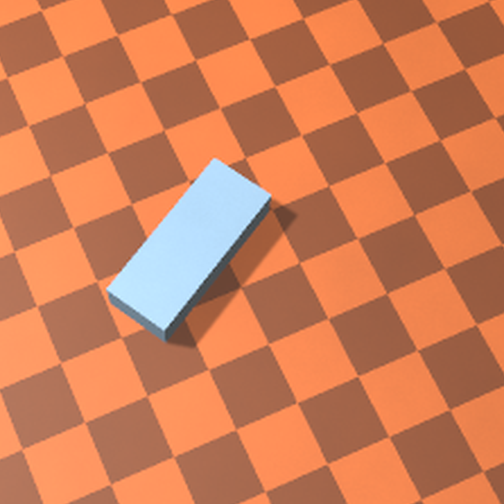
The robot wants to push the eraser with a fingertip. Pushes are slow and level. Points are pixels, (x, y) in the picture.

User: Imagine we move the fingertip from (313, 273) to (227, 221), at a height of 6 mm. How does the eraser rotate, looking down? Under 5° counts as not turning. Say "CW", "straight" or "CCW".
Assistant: CCW
